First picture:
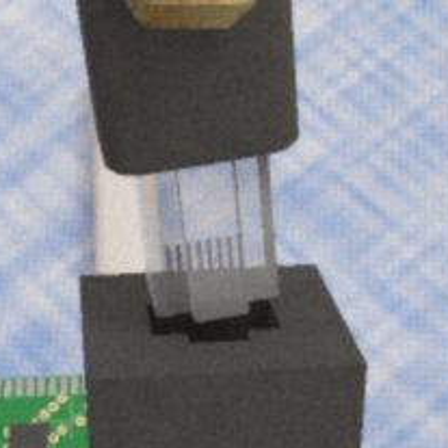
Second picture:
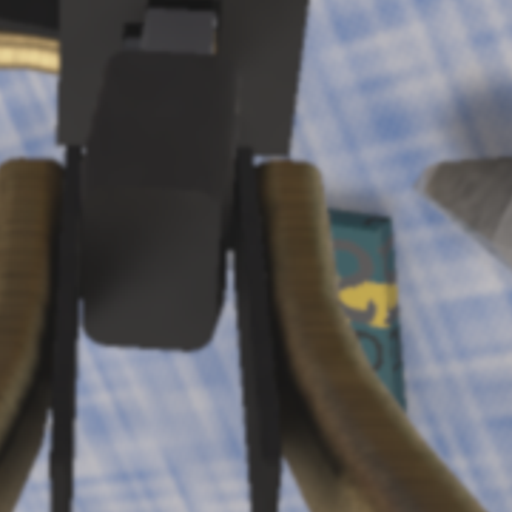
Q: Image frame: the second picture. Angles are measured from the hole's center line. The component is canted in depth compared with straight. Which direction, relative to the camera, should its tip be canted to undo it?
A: Toward the camera

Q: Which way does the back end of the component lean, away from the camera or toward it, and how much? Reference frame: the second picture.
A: Toward the camera, 7 degrees.

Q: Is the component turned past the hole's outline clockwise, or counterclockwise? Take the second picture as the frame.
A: counterclockwise

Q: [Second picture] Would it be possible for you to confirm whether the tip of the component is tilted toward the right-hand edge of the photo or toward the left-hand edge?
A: It is tilted toward the right-hand edge.

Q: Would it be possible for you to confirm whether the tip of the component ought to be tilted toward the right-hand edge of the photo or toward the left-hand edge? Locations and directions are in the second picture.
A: It ought to be tilted toward the left-hand edge.
